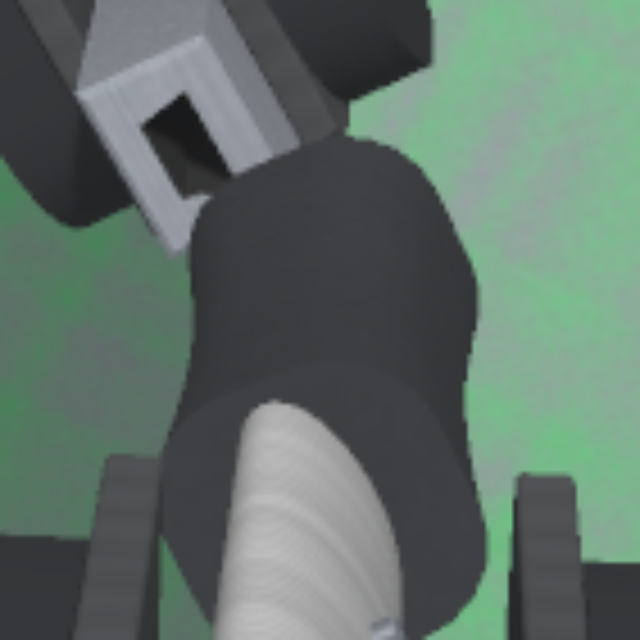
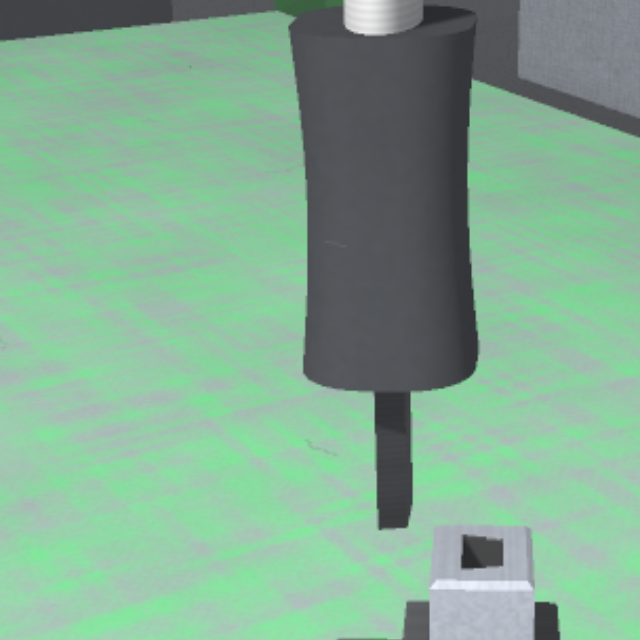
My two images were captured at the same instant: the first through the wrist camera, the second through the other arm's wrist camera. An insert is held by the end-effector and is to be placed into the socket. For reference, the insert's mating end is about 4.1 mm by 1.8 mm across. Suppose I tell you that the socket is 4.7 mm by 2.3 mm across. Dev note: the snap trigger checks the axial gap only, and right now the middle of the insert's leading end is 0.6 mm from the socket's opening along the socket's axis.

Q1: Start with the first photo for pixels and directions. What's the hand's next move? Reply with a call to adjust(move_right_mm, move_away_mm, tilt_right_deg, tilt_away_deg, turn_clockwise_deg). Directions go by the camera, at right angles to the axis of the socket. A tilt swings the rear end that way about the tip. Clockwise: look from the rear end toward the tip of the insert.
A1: adjust(-6.5, -0.1, 0, 2, -3)
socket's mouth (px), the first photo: (186, 151)
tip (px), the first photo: (340, 175)
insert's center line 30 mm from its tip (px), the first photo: (321, 509)
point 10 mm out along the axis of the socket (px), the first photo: (171, 255)
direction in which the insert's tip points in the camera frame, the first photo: [0.00, -0.27, 0.96]
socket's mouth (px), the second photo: (482, 551)
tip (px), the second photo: (396, 516)
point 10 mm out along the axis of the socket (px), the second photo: (484, 395)
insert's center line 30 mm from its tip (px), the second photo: (384, 34)
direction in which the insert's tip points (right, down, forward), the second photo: [0.01, 0.95, 0.31]
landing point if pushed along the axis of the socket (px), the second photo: (396, 525)
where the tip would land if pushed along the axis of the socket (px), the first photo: (340, 168)
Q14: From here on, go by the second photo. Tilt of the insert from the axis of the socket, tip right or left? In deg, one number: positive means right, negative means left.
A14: 1.1
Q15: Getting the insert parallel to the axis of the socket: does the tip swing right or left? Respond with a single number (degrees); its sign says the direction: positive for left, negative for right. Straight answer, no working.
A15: 1.1
